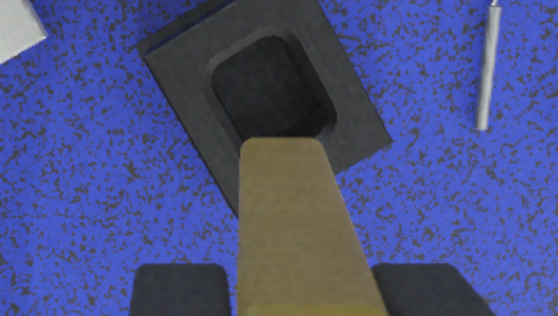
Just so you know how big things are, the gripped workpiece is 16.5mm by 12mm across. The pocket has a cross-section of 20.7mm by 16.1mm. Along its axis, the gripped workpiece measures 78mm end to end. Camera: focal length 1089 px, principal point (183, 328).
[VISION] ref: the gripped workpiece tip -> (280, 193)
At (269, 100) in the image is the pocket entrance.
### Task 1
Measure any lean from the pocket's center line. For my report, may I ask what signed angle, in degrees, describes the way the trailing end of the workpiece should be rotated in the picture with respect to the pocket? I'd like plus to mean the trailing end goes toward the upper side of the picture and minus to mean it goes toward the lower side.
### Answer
+2°
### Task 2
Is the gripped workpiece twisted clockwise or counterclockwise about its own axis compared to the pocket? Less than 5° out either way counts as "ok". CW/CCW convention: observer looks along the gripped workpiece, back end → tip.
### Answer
Clockwise
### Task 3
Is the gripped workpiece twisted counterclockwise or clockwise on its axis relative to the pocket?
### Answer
Clockwise
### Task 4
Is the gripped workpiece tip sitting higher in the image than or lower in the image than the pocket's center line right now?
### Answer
Lower
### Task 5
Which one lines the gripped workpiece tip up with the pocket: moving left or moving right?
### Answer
Right
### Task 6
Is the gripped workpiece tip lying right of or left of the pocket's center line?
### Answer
Left
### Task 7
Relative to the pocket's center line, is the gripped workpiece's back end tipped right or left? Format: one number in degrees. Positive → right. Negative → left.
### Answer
-3
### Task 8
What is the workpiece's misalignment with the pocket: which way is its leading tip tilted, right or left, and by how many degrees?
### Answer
Right, 3 degrees
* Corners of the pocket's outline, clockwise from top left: (202, 73), (280, 26), (335, 127), (258, 171)
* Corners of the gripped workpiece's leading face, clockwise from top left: (245, 142), (318, 142), (314, 243), (244, 243)
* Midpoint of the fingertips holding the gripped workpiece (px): (294, 311)
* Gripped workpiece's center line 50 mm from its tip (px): (295, 298)
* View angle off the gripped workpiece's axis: 12°
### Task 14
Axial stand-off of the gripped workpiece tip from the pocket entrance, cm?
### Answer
Hard to tell when looking along the axis: probably 3.20 to 5.40 cm. A look from the side would settle it.
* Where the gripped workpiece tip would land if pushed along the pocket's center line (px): (260, 149)
